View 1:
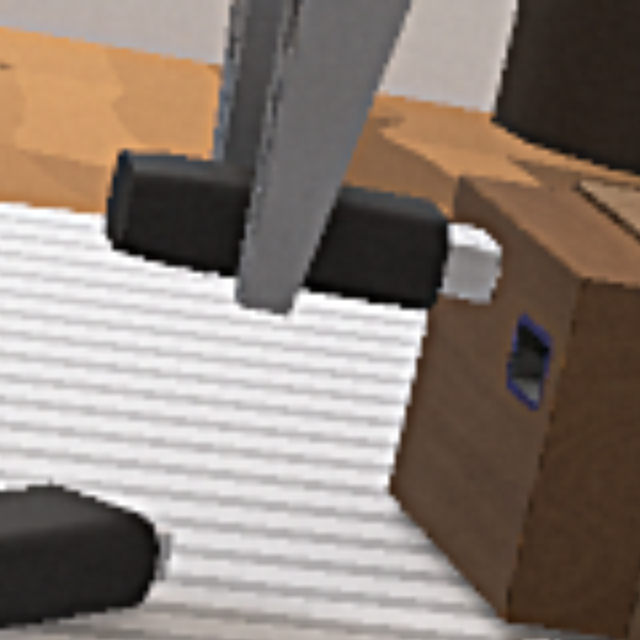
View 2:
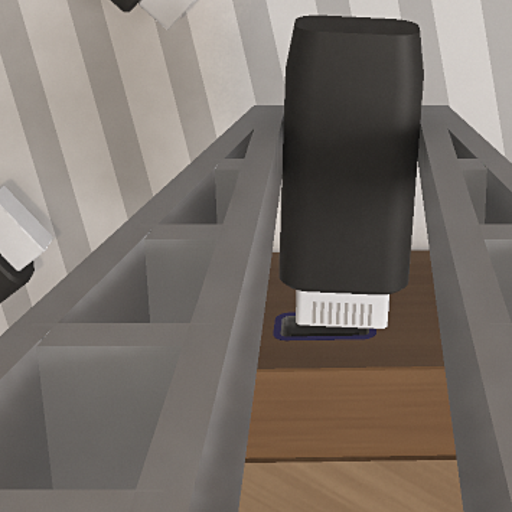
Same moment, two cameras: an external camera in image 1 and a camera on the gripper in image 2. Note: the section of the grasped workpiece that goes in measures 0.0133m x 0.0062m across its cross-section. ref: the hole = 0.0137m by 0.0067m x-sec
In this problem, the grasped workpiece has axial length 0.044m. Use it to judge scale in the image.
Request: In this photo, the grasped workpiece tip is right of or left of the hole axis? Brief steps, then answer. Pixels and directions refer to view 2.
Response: Tip at (341,317), hole at (325,325)
Gap along the axis ≈ 6.7 mm
Pushed straight in, it lands at (342,357)
Its miss has a component of 16.4 px right
Scale that way ≈ 6.55 px/mm
Offset = 16.4 / 6.55 = 2.5 mm
Answer: right
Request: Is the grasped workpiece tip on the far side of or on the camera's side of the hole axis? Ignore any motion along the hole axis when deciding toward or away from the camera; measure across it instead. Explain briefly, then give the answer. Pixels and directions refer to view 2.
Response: View 2: tip at (341,317), hole at (325,325)
View 1: tip at (487,266), hole at (528,362)
Let g be the gap along the axis, d the offset away from view 2's camera, and s the offset to the right in view 2
s ≈ 2.5 mm
In view 2 it looks 1.1 mm out along the axis: 0.88 g + 0.48 d = 1.1
In view 1 it looks -10.0 mm across the axis (down is positive): 0.99 d - 0.16 s = -10.0
Solving: g = 6.5 mm, d = -9.7 mm
Answer: camera's side
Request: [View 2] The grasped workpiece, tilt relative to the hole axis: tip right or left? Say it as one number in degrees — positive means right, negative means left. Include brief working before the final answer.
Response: Tip at (341,317)
30 mm back along its center line: (351,122)
If it were straight, that would be at (336,122)
The difference has a component of 14.9 px right
At about 7.27 px/mm, that's 14.9 / 7.27 = 2.0 mm
Its tail end leans asin(2.0 / 30) = 4° that way, so its tip points left
Answer: -4
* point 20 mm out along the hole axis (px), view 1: (363,335)
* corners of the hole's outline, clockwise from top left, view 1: (520,320), (550,347), (536,404), (507,376)
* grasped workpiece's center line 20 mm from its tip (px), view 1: (319,236)
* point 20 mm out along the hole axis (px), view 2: (321,207)
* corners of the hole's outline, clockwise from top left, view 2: (282,316), (368,314), (369,335), (280,337)
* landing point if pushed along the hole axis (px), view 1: (542,275)
